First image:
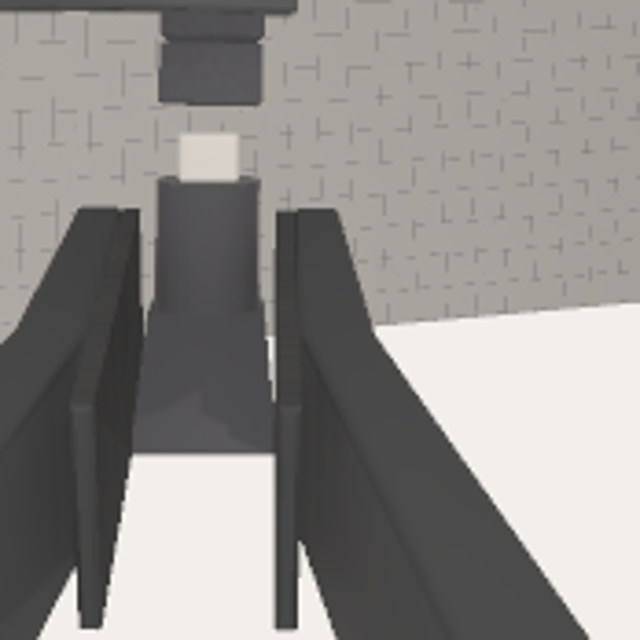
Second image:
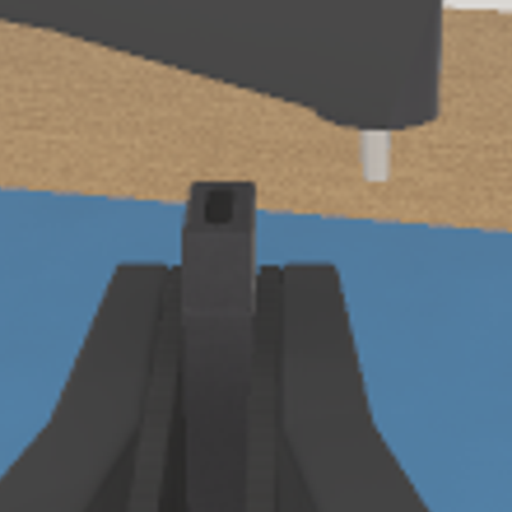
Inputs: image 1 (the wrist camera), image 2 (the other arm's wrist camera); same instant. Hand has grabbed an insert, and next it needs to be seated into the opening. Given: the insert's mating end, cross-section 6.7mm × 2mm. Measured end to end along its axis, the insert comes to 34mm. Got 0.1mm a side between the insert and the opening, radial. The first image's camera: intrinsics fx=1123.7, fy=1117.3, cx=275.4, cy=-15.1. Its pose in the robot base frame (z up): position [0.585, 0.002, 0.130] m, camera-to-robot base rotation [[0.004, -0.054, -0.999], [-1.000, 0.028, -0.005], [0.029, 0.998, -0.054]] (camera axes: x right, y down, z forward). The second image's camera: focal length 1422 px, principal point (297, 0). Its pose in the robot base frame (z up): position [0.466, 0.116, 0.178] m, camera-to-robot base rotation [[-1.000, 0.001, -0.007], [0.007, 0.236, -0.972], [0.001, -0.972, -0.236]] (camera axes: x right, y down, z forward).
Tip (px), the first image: (209, 132)
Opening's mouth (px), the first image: (211, 104)
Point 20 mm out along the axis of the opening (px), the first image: (205, 305)
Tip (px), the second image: (374, 166)
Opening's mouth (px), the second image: (219, 205)
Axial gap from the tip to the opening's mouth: 3.8 mm
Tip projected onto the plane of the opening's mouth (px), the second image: (373, 209)
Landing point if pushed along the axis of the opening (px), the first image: (209, 98)
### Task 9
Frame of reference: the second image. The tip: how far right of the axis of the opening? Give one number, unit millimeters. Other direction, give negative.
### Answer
12.3
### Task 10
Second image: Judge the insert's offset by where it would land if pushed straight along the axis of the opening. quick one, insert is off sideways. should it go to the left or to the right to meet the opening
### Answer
to the left
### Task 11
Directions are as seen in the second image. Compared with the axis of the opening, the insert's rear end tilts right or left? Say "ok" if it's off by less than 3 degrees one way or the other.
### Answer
ok
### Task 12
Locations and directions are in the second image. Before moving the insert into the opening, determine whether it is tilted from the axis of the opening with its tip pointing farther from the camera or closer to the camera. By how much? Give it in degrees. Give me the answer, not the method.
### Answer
Closer, 1 degree
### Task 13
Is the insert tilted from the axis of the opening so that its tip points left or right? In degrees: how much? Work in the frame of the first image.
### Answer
Left, 1 degree
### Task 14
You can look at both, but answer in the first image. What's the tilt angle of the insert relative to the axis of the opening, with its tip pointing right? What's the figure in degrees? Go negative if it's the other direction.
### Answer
-1
